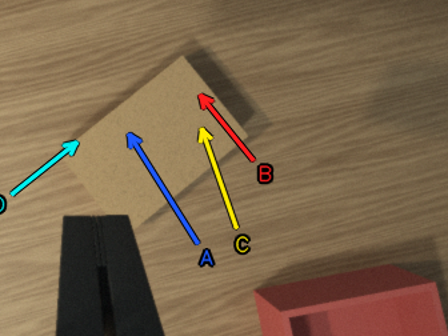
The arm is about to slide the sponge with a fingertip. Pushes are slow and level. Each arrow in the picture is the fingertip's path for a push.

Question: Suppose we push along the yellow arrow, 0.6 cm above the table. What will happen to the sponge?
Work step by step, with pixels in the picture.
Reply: The push goes from (236, 227) to (202, 129).
In the picture, it goes mostly up.
The center of mass is at (149, 144).
The push's line passes right of the center of mass.
Pushing up, right of the center of mass, turns it counterclockwise.
Answer: It slides, and turns counterclockwise by about 25° (seen from above).
